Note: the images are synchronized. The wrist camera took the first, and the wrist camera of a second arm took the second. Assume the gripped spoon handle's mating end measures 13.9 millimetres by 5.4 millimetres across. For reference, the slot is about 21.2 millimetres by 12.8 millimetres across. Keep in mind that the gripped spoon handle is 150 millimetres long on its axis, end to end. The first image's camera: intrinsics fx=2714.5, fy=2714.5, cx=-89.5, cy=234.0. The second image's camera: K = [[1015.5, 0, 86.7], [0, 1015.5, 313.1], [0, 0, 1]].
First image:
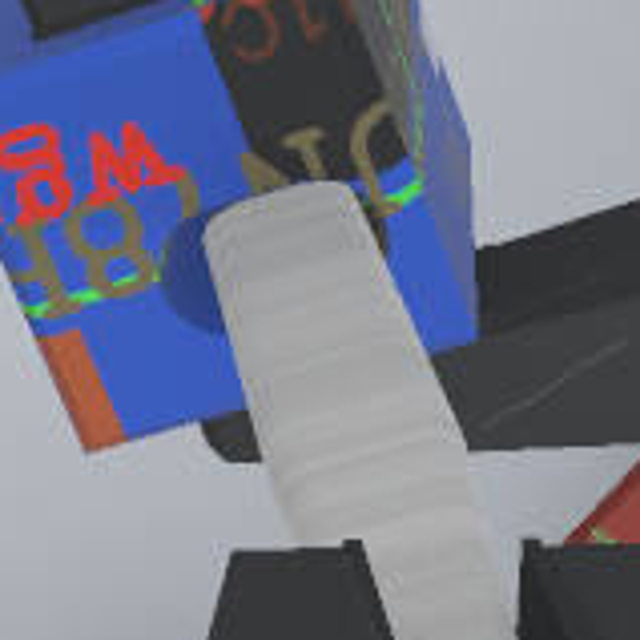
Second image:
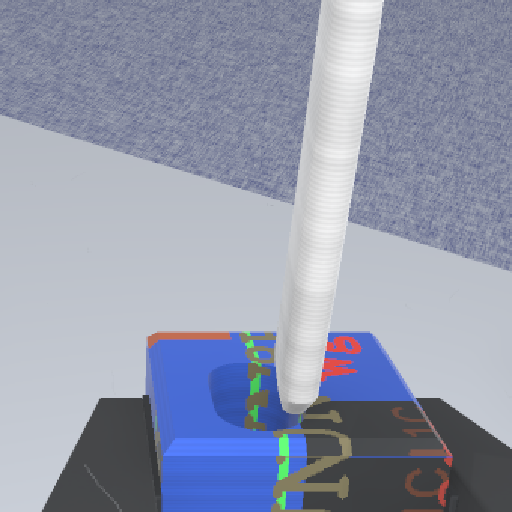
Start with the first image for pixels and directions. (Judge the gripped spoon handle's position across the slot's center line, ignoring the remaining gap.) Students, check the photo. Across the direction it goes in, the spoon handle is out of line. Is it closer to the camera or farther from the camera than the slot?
Closer
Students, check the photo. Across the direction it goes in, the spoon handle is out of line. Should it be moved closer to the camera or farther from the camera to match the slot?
Farther
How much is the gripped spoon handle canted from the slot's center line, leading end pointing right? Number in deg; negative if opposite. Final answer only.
-9
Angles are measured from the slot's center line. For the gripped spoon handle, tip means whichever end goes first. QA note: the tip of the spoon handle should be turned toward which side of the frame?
Right
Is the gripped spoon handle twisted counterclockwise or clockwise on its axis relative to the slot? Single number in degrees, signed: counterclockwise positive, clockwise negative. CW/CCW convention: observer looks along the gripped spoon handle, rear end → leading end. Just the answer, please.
-5
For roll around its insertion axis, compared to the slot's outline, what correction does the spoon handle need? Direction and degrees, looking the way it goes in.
Counterclockwise 5°
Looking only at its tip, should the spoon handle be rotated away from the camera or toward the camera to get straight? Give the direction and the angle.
Toward the camera, 5°
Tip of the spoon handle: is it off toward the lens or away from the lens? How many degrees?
Away from the lens, 5°
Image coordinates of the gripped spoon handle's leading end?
(275, 208)
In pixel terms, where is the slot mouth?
(272, 258)
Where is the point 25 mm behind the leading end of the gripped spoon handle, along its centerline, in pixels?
(312, 312)
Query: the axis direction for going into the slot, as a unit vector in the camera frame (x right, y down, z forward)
[0.17, -0.41, 0.90]
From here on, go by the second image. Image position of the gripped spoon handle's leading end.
(291, 395)
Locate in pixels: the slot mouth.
(255, 394)
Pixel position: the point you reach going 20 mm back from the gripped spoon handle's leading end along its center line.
(310, 275)
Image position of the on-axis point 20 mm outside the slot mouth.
(264, 264)
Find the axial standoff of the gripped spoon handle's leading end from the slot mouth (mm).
1 mm
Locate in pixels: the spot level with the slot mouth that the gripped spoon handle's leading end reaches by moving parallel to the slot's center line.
(291, 401)
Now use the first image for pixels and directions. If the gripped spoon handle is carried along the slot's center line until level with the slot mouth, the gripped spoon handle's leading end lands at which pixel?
(276, 204)
